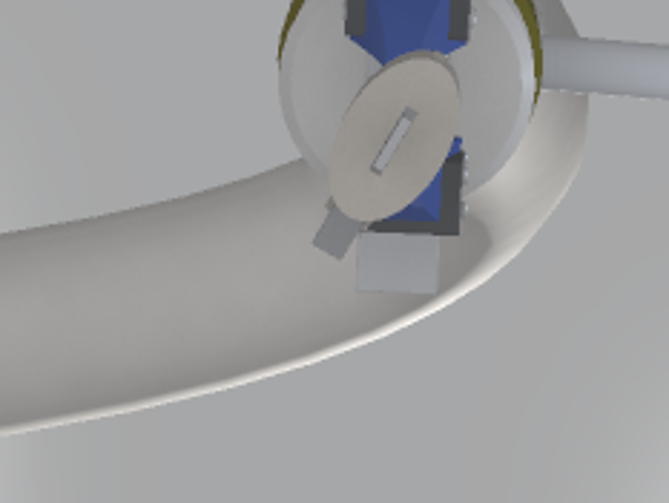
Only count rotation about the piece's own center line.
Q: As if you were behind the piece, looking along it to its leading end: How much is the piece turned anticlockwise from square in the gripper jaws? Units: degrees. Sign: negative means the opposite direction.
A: +28

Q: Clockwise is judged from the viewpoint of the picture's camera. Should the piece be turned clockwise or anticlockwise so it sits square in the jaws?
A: anticlockwise

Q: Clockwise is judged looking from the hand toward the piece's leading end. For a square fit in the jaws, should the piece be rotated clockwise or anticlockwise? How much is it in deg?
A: 28° clockwise

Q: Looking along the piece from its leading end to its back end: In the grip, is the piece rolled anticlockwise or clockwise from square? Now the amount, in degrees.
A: 28° clockwise

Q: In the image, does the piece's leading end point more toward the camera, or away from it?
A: toward
